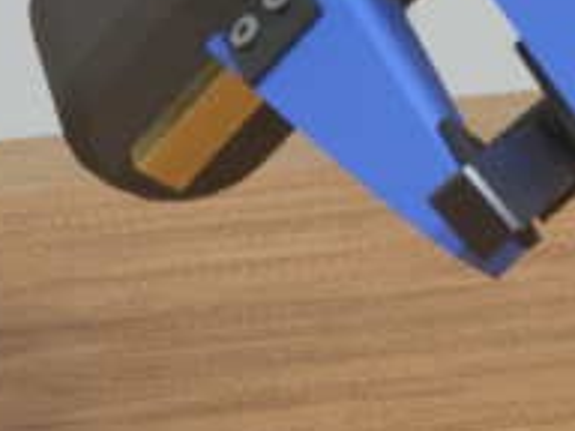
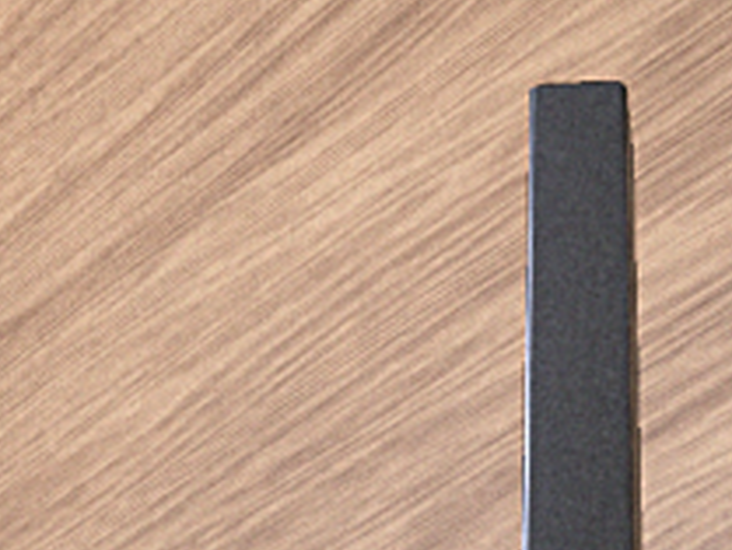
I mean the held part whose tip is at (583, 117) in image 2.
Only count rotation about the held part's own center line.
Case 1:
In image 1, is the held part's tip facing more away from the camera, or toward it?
toward
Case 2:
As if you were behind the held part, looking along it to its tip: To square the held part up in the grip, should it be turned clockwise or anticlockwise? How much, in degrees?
clockwise, 5 deg
